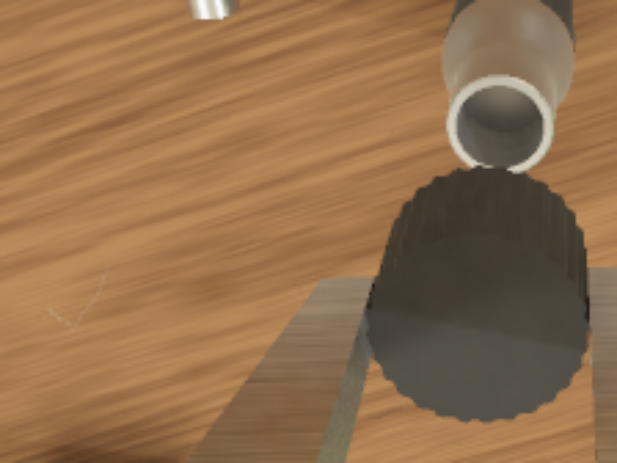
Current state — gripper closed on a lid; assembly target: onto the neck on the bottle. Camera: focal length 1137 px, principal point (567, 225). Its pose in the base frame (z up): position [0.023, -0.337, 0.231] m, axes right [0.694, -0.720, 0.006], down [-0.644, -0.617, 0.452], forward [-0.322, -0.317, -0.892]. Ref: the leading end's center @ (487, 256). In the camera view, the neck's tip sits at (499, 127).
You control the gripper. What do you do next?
It's lined up and straight, so guide it straight on.
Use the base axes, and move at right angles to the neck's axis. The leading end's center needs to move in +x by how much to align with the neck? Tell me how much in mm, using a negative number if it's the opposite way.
-0.3
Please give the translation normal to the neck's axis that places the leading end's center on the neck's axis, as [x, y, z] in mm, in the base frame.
[-0.3, 0.3, 0.0]
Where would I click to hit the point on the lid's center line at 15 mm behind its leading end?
(479, 322)
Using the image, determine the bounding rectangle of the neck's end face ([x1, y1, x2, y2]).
[445, 76, 554, 177]
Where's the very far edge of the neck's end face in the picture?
(494, 176)
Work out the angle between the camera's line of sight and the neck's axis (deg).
22°
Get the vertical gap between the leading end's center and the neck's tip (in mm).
41.1 mm
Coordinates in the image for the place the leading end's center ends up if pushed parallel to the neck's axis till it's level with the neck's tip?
(503, 127)
